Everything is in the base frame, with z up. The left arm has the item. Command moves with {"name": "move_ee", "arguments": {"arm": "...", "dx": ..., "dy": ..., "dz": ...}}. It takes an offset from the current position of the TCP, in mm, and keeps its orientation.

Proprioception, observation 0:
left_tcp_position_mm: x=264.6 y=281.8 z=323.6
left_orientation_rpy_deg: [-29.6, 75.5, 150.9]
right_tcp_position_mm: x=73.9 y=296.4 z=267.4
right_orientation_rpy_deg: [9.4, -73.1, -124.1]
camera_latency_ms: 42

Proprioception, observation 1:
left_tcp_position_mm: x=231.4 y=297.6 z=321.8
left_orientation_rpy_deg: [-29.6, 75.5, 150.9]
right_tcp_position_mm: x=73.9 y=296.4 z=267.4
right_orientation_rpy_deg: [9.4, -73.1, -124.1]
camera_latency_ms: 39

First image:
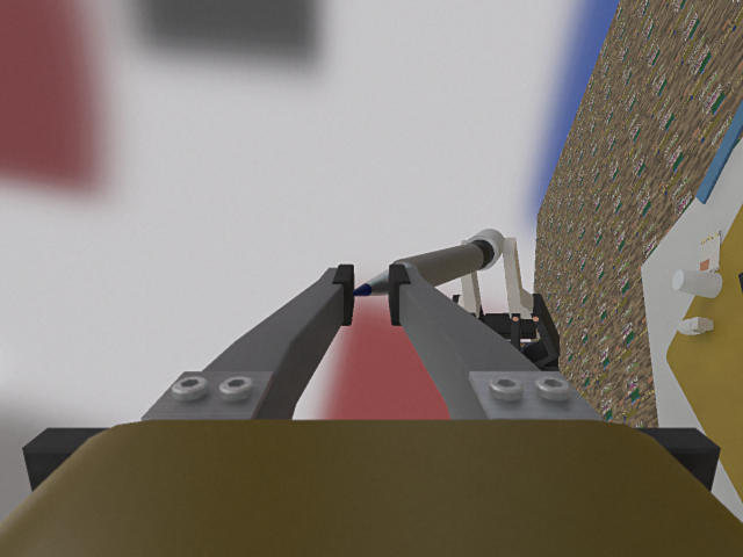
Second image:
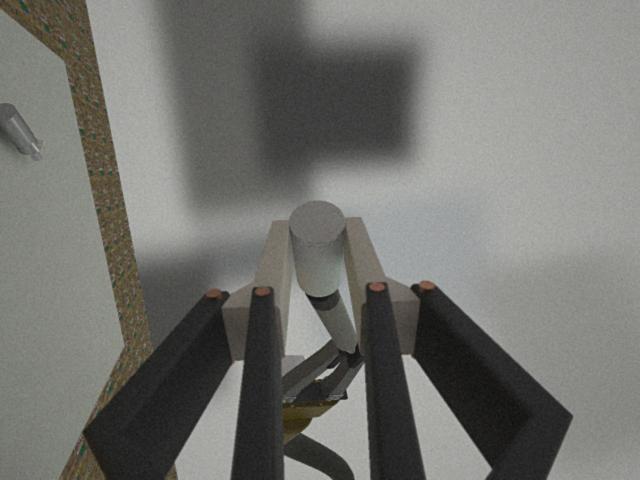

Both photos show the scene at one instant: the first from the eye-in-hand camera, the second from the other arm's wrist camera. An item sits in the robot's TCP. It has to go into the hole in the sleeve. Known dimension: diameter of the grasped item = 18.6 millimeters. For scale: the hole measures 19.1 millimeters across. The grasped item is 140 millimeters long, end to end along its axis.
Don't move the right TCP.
{"name": "move_ee", "arguments": {"arm": "right", "dx": 0.0, "dy": 0.0, "dz": 0.0}}
